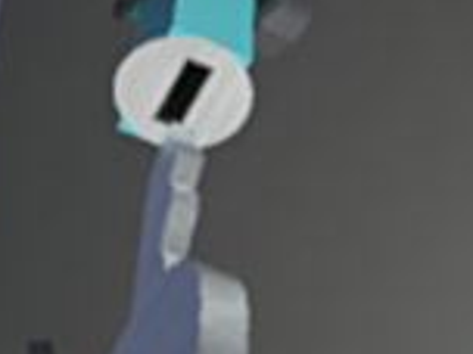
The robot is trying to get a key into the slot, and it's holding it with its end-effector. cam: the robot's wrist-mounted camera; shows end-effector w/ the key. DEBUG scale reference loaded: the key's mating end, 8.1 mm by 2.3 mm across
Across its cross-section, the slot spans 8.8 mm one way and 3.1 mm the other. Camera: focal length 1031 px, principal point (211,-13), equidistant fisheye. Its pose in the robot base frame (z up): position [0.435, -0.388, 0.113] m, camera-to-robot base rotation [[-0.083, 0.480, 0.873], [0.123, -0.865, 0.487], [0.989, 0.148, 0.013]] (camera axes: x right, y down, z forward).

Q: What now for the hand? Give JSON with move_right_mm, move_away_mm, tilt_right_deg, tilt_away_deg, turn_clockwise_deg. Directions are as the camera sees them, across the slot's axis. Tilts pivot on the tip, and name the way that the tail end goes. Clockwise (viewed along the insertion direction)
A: {"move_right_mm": -0.2, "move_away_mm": 0.0, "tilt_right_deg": 0, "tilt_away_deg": 0, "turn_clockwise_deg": 0}
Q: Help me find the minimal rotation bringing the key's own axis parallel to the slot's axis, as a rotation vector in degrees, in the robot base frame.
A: [0, 0, 0]
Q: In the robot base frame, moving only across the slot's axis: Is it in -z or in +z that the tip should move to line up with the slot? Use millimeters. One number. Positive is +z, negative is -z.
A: -0.2
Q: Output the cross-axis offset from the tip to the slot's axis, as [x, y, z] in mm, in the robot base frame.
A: [0.0, 0.0, -0.2]
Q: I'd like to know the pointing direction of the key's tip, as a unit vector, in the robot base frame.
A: [0.52, 0.85, -0.02]
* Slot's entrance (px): (182,94)
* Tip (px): (179,135)
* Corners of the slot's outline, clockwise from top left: (187,56), (215,68), (178,130), (151,119)
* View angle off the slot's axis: 36 degrees
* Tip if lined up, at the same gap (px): (178,134)
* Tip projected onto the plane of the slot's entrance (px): (184,94)
